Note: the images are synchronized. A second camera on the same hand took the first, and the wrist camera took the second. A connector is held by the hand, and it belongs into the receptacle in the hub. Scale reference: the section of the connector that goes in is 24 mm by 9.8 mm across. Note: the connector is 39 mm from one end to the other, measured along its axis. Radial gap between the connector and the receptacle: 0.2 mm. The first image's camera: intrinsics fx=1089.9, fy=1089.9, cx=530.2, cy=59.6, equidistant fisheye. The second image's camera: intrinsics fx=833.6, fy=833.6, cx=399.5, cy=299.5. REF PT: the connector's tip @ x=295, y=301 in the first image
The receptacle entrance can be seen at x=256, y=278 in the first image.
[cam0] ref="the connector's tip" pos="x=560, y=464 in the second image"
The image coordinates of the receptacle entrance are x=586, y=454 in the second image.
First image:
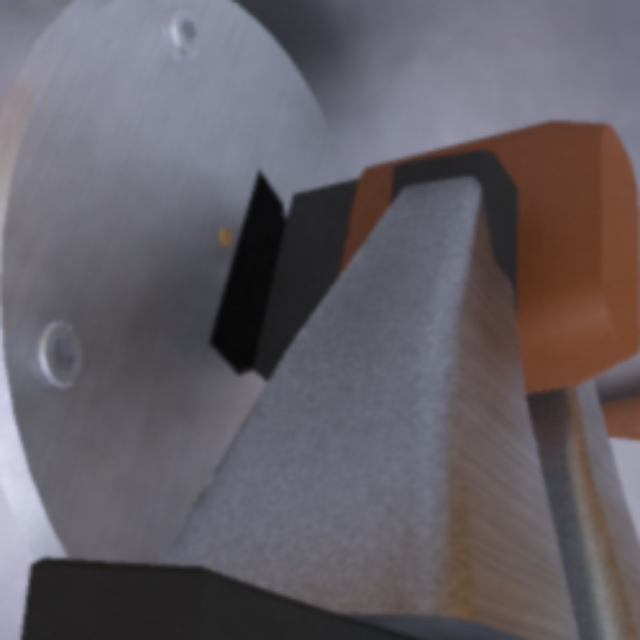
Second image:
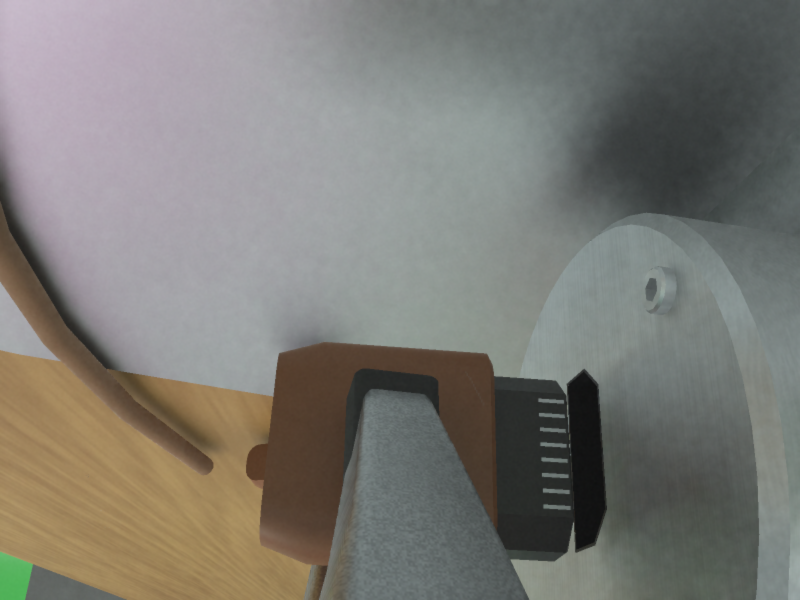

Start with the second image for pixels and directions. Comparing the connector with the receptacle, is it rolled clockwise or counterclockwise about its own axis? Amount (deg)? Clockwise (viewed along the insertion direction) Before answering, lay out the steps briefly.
Across its leading end, its midline runs from x=555, y=383 to x=566, y=554
Matched to the receptacle, that would run from x=556, y=382 to x=565, y=555
So it's rolled about 2° counterclockwise
Final answer: 2° counterclockwise

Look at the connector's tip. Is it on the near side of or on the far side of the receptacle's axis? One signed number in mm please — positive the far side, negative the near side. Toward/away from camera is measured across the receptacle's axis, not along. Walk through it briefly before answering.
The second image: leading end at x=560, y=464, receptacle at x=586, y=454
The first image: leading end at x=295, y=301, receptacle at x=256, y=278
Let g be the gap along the axis, d the offset away from the second image's camera, and s the offset downward in the second image
s ≈ 1.7 mm
In the second image it looks 3.3 mm out along the axis: 0.92 g + 0.39 d = 3.3
In the first image it looks 3.0 mm across the axis (down is positive): -0.83 d + 0.56 s = 3.0
Solving: g = 4.6 mm, d = -2.5 mm
Final answer: -2.5

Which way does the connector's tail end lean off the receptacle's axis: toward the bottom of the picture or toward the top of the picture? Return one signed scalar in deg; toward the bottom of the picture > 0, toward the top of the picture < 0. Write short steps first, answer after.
Leading end at x=560, y=464
30 mm back along its center line: x=341, y=450
If it were straight, that would be at x=343, y=443
The difference has a component of 7.7 px toward the bottom of the picture
At about 7.67 px/mm, that's 7.7 / 7.67 = 1.0 mm
Its tail end leans asin(1.0 / 30) = 2° that way, so its leading end points toward the top of the picture
Final answer: 2

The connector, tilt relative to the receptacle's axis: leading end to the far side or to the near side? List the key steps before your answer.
Leading end at x=560, y=464
30 mm back along its center line: x=341, y=450
If it were straight, that would be at x=343, y=443
The difference has a component of 2.8 px to the far side
At about 0.91 px/mm, that's 2.8 / 0.91 = 3.1 mm
Its tail end leans asin(3.1 / 30) = 6° that way, so its leading end points to the near side
Final answer: Near side

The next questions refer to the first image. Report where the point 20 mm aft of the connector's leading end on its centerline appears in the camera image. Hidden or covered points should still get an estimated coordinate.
x=450, y=271

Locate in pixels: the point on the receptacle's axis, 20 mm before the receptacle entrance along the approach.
x=414, y=259

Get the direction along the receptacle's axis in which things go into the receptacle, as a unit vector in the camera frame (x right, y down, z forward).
[-0.95, 0.18, 0.24]

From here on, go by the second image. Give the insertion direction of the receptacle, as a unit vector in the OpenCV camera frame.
[0.98, 0.12, 0.17]

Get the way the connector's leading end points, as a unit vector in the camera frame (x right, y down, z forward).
[0.99, 0.08, 0.07]

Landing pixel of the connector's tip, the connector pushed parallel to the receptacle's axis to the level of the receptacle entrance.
x=592, y=467

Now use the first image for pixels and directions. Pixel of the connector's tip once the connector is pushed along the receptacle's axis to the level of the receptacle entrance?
x=260, y=304
